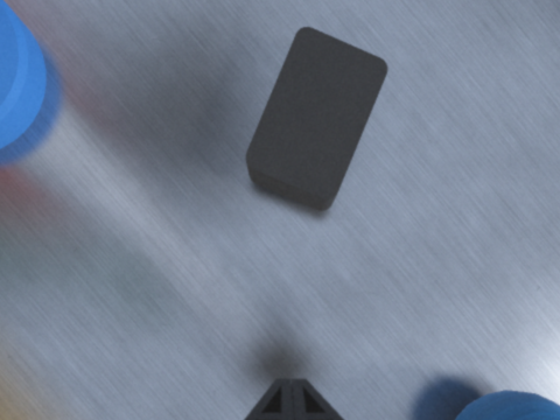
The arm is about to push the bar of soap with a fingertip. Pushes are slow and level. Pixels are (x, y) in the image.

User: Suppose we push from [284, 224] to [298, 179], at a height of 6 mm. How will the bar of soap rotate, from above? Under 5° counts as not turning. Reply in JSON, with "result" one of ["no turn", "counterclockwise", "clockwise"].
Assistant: {"result": "no turn"}
